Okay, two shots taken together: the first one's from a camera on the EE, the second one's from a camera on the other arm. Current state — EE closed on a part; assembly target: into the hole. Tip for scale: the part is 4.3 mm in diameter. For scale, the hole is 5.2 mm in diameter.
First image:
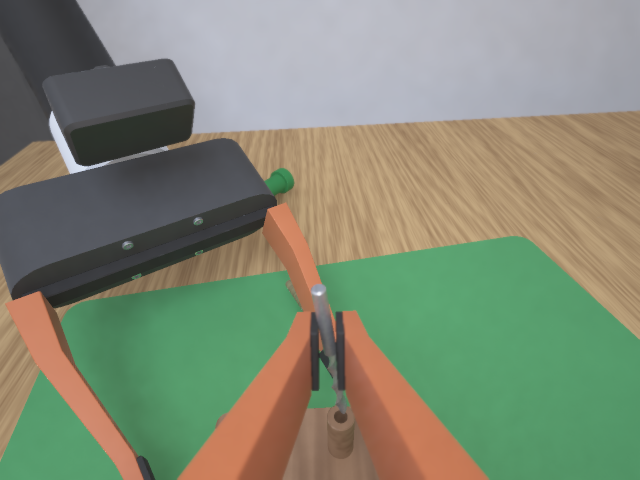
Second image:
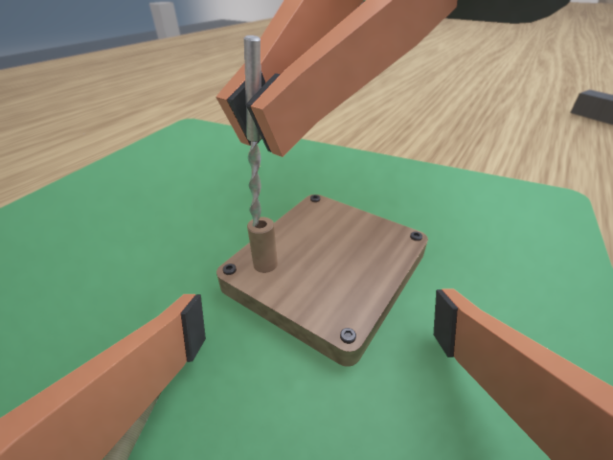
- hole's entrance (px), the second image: (260, 224)
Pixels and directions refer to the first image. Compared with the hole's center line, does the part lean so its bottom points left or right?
right
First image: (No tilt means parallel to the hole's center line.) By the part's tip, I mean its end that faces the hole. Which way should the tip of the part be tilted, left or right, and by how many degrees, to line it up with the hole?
Left, 6 degrees
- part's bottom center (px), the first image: (341, 409)
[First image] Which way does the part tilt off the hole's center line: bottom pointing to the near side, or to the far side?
far side
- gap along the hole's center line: 1.6 mm
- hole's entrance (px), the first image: (340, 416)
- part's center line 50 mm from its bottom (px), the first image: (324, 321)
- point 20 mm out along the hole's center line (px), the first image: (341, 385)
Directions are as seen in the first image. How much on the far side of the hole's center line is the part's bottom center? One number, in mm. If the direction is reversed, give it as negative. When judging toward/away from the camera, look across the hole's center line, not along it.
2.1
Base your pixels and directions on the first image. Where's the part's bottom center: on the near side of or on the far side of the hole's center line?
far side
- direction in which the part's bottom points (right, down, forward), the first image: [0.14, 0.79, 0.60]
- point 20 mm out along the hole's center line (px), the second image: (254, 179)
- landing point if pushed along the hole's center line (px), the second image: (255, 226)
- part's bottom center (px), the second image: (255, 223)
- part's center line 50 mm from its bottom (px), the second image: (253, 91)
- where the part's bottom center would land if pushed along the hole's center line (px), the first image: (341, 411)
